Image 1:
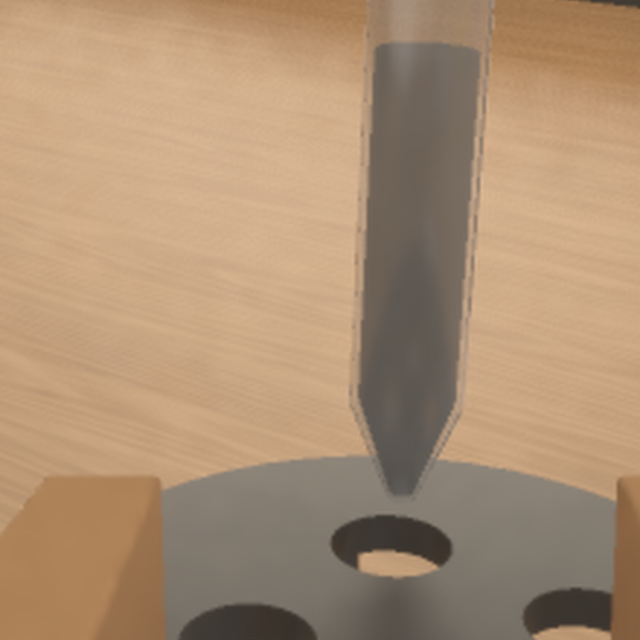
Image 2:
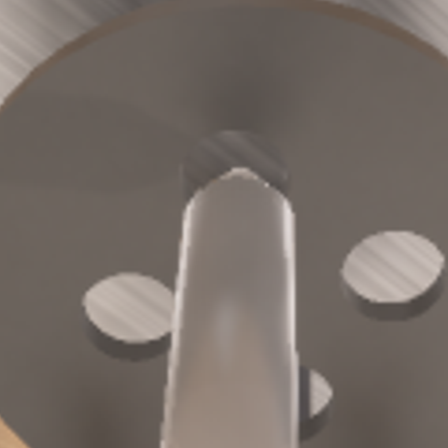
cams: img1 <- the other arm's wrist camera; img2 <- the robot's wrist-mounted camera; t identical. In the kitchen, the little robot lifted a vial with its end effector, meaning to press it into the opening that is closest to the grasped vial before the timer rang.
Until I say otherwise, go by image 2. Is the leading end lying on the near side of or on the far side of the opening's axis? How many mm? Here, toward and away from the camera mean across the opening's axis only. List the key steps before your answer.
Image 2: leading end at [240, 179], opening at [235, 180]
Image 1: leading end at [401, 496], opening at [391, 544]
Let g be the gap along the axis, d the offset away from image 2's camera, and s the offset to the right in image 2
s ≈ 0.8 mm
In image 2 it looks -0.2 mm out along the axis: 0.46 g + 0.89 d = -0.2
In image 1 it looks 6.3 mm out along the axis: 0.87 g - 0.49 d - 0.01 s = 6.3
Solving: g = 5.5 mm, d = -3.1 mm
Final answer: near side, 3.1 mm
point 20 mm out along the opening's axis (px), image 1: [399, 404]
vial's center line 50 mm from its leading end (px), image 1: [423, 123]
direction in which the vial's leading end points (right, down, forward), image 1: [-0.04, 0.94, 0.33]
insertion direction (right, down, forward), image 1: [-0.04, 0.94, 0.33]
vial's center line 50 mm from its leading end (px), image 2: [232, 382]
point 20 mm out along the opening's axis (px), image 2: [231, 250]
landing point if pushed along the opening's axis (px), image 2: [241, 161]
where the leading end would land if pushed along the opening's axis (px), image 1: [398, 533]
